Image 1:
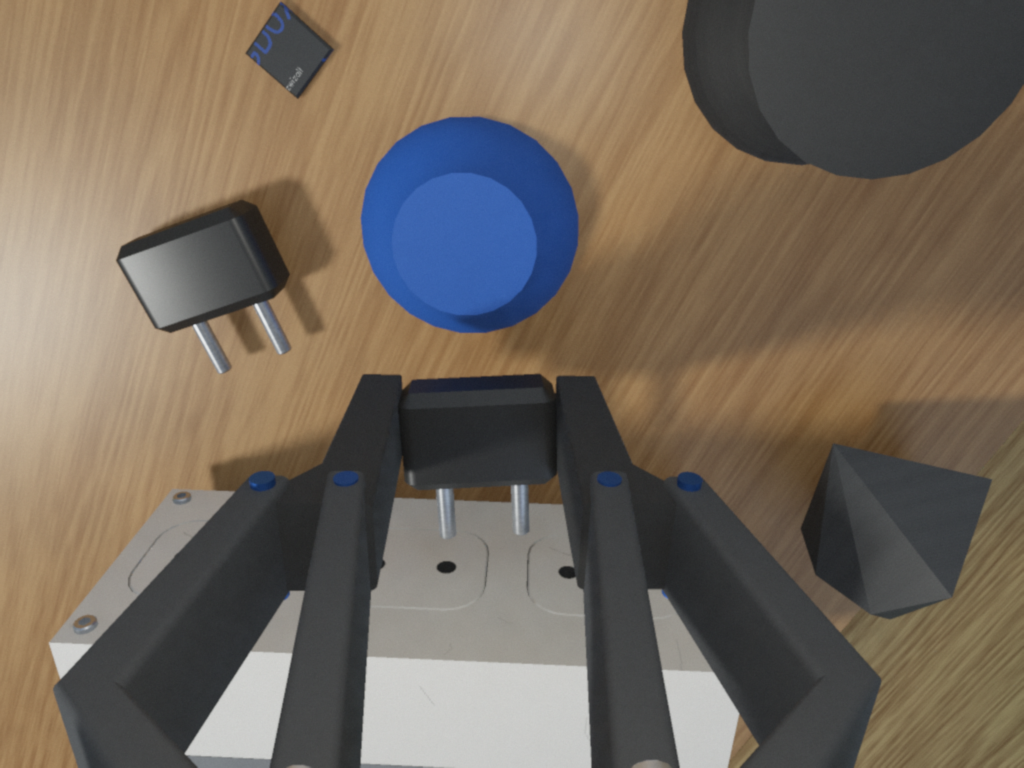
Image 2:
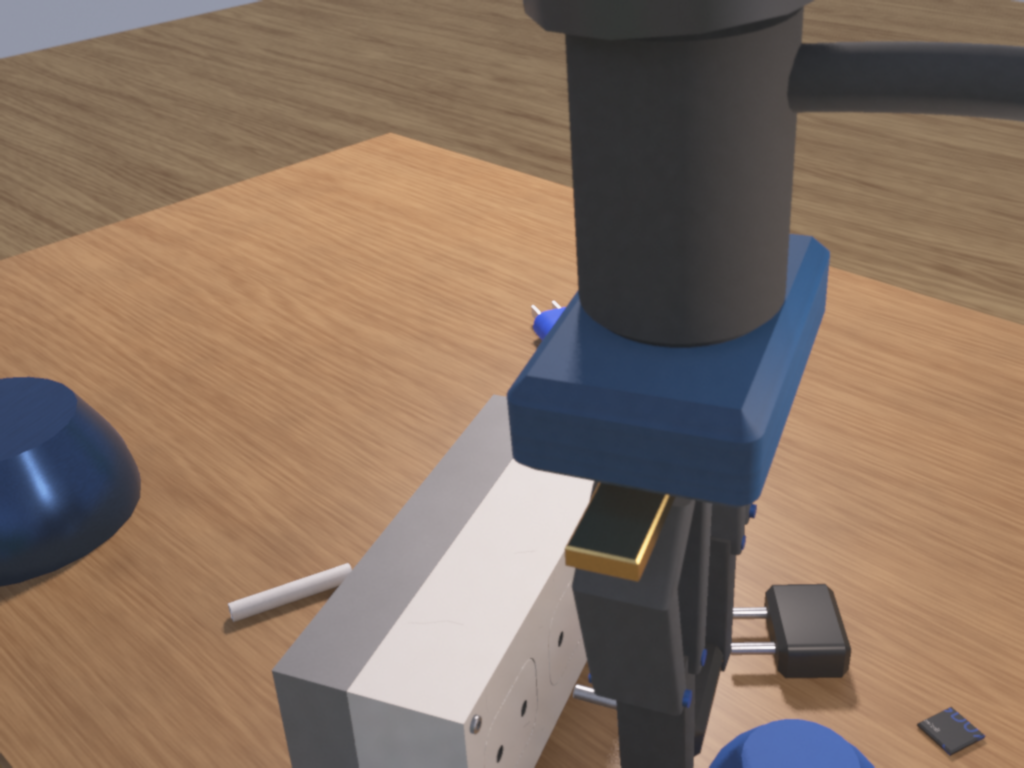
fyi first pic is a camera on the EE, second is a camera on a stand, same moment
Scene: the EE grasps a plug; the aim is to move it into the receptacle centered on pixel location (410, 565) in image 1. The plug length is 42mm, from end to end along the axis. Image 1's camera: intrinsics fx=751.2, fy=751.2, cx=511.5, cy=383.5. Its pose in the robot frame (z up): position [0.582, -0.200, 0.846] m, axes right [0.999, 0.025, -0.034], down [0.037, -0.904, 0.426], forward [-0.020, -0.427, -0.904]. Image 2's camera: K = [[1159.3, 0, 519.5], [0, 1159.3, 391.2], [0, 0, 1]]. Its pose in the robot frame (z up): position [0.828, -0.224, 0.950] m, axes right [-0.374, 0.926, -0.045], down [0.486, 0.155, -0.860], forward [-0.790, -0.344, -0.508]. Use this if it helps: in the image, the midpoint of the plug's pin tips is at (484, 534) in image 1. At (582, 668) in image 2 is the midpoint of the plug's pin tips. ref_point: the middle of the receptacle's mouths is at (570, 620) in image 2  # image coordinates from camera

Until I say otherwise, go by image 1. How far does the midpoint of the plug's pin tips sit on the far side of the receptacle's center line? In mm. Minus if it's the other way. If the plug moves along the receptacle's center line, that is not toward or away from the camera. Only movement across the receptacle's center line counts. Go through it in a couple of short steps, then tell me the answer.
Image 1: tip at (484, 534), receptacle at (410, 565)
Image 2: tip at (582, 668), receptacle at (570, 620)
Let g be the gap along the axis, d the offset away from image 1's camera, and s the offset to the right in image 1
s ≈ 19.5 mm
In image 1 it looks 6.6 mm out along the axis: 0.78 g + 0.62 d - 0.04 s = 6.6
In image 2 it looks 13.7 mm across the axis (down is positive): 0.63 d + 0.77 s = 13.7
Solving: g = 11.1 mm, d = -2.1 mm
Answer: -2.1
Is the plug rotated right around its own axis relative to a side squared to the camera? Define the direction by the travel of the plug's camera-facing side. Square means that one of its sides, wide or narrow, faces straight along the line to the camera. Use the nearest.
no
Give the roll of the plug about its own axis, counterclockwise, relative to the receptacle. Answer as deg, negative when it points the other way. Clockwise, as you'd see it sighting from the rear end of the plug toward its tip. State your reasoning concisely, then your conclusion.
Across its tip, its midline runs from (440, 536) to (529, 531)
Matched to the receptacle, that would run from (440, 534) to (529, 533)
So it's rolled about 4° counterclockwise
Answer: +4
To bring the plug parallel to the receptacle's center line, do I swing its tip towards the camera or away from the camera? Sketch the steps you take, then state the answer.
Tip at (484, 534)
30 mm back along its center line: (478, 427)
If it were straight, that would be at (486, 432)
The difference has a component of 5.7 px away from the camera
At about 1.99 px/mm, that's 5.7 / 1.99 = 2.9 mm
Its rear end leans asin(2.9 / 30) = 6° that way, so its tip points towards the camera
Answer: away
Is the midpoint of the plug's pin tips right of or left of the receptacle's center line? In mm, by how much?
right, 19.5 mm
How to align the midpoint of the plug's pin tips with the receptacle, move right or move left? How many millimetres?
left, 19.5 mm
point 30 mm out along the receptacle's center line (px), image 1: (407, 469)
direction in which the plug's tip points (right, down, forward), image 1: [0.04, 0.94, 0.34]
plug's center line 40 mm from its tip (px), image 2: (707, 701)
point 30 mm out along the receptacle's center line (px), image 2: (657, 641)
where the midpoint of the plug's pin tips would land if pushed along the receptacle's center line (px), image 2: (549, 660)
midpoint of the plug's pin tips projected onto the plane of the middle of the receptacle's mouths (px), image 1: (484, 568)
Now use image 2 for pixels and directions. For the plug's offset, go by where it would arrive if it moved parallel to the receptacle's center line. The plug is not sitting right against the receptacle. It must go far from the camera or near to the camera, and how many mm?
Far from the camera, by 13.8 mm.
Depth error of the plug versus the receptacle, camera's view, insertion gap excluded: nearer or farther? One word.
nearer
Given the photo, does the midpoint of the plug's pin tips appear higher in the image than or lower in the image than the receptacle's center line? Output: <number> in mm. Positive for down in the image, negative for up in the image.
+13.9
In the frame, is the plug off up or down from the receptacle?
down
